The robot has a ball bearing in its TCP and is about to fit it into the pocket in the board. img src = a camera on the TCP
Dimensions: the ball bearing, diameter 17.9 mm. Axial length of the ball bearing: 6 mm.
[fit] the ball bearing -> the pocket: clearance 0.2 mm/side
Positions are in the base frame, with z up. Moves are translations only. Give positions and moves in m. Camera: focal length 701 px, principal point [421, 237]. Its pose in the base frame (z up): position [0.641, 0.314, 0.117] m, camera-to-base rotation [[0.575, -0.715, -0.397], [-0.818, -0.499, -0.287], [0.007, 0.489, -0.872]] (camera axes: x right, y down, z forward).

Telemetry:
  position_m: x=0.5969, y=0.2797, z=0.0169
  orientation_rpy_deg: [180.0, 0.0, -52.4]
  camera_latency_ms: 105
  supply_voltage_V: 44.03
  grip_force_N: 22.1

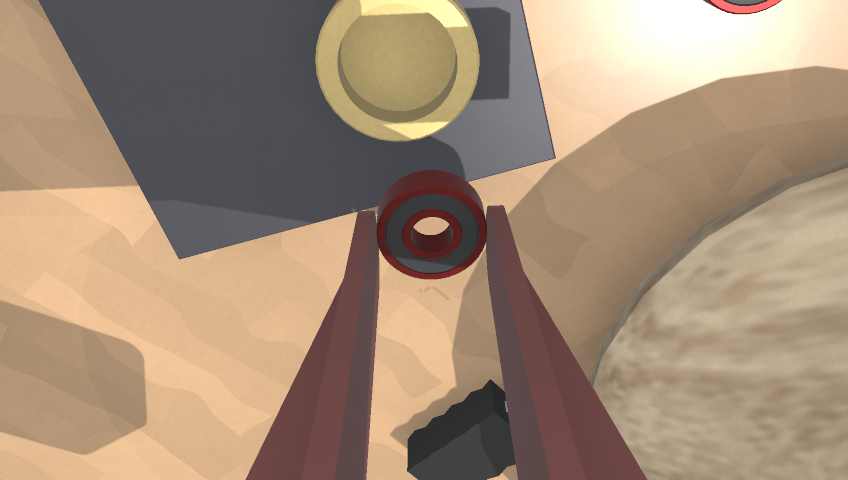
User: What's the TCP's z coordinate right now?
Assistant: 0.0169 m
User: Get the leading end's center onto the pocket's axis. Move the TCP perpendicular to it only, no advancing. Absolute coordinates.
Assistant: x=0.6144, y=0.2983, z=0.0169
